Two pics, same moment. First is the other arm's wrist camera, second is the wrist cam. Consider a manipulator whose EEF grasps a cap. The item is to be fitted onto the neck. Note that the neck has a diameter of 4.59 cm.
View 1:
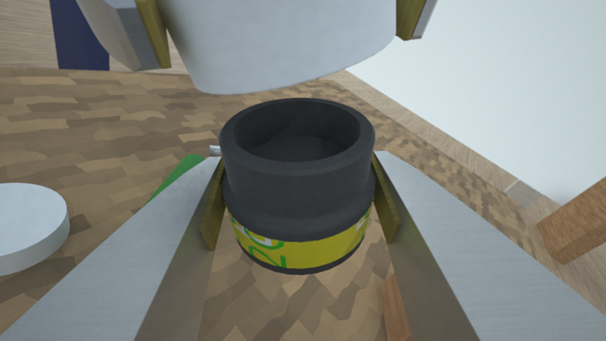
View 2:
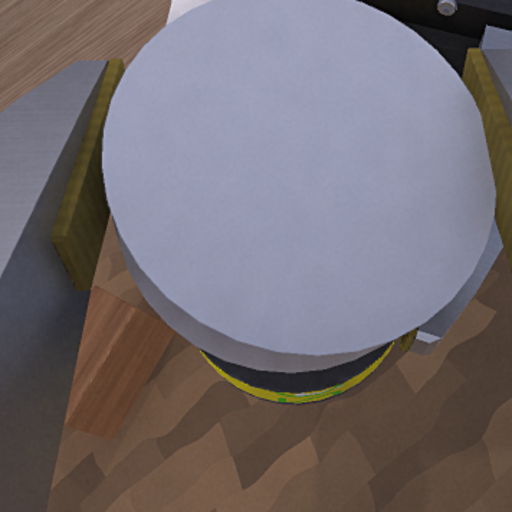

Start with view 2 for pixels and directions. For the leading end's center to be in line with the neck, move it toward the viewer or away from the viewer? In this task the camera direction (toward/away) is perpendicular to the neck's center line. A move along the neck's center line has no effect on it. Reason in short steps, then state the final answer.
View 2: leading end at [289, 191], neck at [292, 221]
View 1: leading end at [290, 52], neck at [297, 125]
Let g be the gap along the axis, d the offset away from view 2's camera, and s the offset to the right in view 2
s ≈ -0.3 mm
In view 2 it looks 4.5 mm out along the axis: 0.38 g + 0.92 d = 4.5
In view 1 it looks 18.7 mm out along the axis: 0.89 g - 0.42 d - 0.17 s = 18.7
Solving: g = 19.5 mm, d = -3.1 mm
So: away
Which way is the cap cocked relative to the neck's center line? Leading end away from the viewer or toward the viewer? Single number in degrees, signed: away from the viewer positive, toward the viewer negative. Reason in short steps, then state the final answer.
Leading end at [289, 191]
10 mm back along its center line: [300, 165]
If it were straight, that would be at [287, 160]
The difference has a component of 4.7 px toward the viewer
At about 6.37 px/mm, that's 4.7 / 6.37 = 0.7 mm
Its tail end leans asin(0.7 / 10) = 4° that way, so its leading end points away from the viewer
So: +4
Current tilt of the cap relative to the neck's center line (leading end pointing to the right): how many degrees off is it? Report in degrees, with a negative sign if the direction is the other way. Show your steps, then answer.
Leading end at [289, 191]
10 mm back along its center line: [300, 165]
If it were straight, that would be at [287, 160]
The difference has a component of 13.4 px to the right
At about 7.17 px/mm, that's 13.4 / 7.17 = 1.9 mm
Its tail end leans asin(1.9 / 10) = 11° that way, so its leading end points to the left
So: -11
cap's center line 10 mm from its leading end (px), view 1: [280, 7]
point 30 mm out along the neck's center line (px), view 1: [292, 4]
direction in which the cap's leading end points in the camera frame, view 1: [0.22, 0.76, 0.61]
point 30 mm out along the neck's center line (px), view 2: [287, 138]
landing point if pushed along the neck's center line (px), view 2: [292, 237]
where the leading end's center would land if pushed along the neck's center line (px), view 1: [293, 120]
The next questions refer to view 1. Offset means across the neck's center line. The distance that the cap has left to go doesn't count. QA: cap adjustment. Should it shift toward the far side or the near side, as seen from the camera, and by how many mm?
Near side, 3.1 mm
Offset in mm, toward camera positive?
-3.1 mm
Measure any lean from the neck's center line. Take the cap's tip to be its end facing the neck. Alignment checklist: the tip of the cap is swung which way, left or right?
right
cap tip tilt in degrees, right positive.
12
